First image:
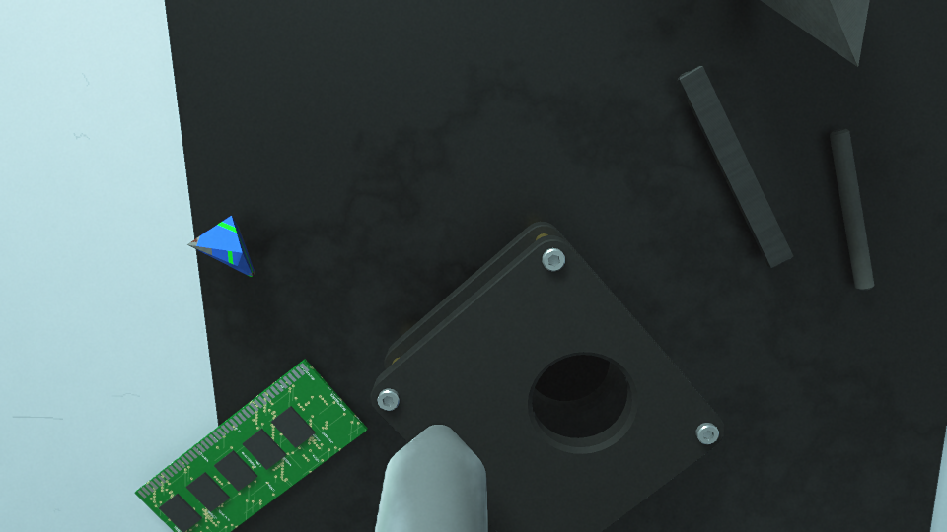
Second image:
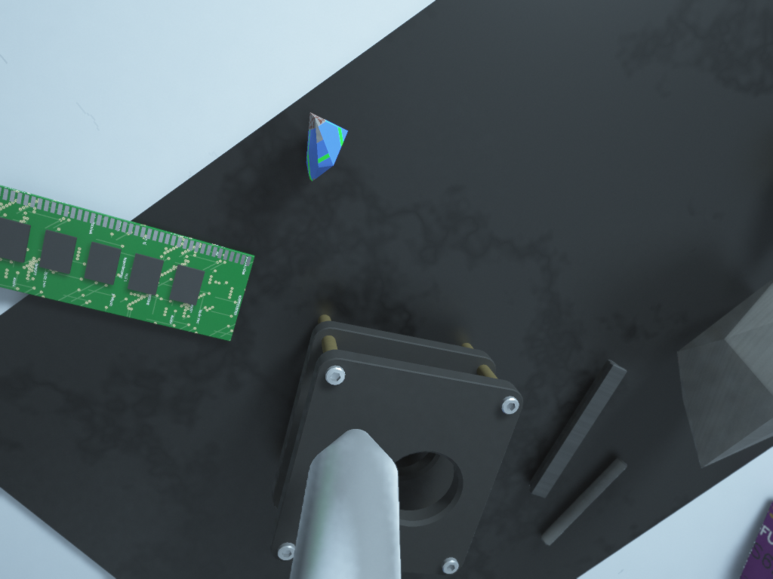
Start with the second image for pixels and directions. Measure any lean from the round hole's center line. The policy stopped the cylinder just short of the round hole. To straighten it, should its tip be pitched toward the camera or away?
Its tip should be pitched away from the camera.
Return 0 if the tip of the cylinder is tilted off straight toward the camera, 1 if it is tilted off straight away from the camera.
0
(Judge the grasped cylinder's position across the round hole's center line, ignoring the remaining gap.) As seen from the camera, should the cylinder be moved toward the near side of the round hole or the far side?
far
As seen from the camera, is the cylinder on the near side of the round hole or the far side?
near
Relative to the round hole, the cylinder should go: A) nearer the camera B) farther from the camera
B
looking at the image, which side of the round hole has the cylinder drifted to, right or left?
left
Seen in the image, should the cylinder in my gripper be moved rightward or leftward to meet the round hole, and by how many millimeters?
Rightward, 14.8 mm
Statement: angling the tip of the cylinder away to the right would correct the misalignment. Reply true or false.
false
